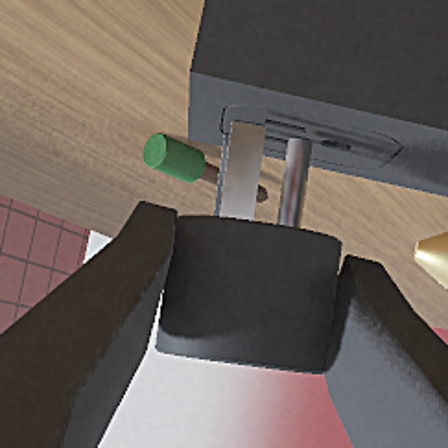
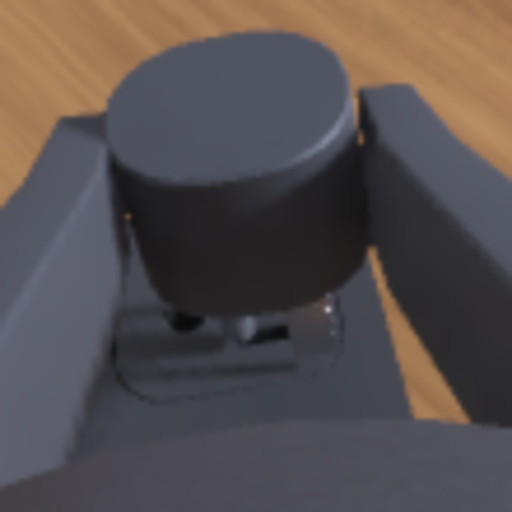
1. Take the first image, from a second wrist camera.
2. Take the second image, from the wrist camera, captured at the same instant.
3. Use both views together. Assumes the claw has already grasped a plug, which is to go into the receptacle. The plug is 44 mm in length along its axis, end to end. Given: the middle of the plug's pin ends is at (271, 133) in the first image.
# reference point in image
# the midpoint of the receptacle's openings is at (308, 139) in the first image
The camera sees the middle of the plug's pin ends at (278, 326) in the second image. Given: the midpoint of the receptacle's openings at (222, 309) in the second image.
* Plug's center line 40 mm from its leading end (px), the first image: (242, 340)
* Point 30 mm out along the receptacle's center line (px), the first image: (278, 285)
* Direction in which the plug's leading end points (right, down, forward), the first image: [0.14, -0.99, 0.03]
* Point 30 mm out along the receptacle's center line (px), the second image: (198, 168)
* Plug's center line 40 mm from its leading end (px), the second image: (230, 125)
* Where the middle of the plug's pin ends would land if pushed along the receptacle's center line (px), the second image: (279, 336)
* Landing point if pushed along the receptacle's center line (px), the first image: (273, 121)

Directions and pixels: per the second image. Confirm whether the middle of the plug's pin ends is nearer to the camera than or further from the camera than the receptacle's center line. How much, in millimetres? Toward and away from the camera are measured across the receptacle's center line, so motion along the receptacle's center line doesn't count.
Nearer, 7.2 mm

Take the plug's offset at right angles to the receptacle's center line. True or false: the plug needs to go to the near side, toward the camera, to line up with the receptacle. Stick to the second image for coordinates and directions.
False

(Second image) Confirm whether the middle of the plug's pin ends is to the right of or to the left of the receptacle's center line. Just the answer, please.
Right

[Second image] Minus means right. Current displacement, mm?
-8.0 mm

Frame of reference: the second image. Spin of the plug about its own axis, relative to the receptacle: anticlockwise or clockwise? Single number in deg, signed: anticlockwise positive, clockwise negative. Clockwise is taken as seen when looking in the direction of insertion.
-3.9

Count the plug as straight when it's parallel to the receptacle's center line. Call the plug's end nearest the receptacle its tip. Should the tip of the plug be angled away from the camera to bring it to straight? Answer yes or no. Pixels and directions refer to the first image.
yes

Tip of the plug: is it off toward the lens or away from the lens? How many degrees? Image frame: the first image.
Toward the lens, 1.9°
